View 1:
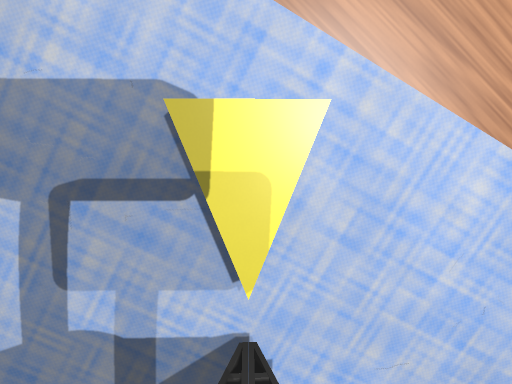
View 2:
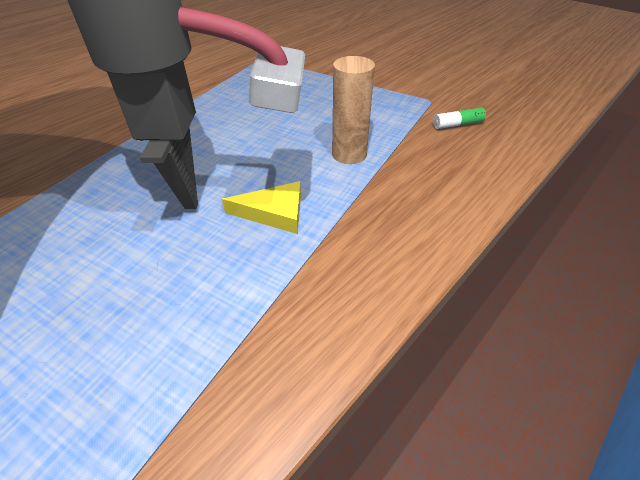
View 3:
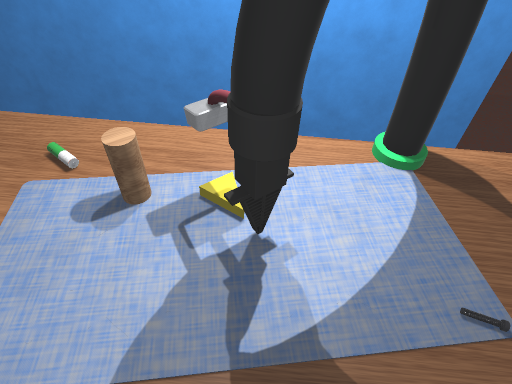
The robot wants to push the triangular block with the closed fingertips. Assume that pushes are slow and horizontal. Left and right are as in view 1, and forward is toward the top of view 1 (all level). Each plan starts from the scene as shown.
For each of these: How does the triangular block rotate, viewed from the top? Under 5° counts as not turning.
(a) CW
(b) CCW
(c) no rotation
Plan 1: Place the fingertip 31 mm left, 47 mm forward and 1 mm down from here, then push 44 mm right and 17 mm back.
b
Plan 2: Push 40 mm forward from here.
c
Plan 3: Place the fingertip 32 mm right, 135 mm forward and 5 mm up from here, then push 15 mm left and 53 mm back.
a
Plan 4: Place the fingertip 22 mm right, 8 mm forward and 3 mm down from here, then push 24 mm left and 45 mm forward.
a
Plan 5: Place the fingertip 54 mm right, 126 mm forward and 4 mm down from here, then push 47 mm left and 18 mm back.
c
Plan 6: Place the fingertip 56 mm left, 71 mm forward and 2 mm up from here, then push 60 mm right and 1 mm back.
b
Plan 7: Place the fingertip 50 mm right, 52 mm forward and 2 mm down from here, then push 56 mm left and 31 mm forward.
a
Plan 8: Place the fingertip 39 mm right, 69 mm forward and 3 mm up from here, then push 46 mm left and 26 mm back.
a
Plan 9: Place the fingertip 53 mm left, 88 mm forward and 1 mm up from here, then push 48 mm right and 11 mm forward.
a
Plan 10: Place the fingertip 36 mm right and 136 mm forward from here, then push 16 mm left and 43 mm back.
a
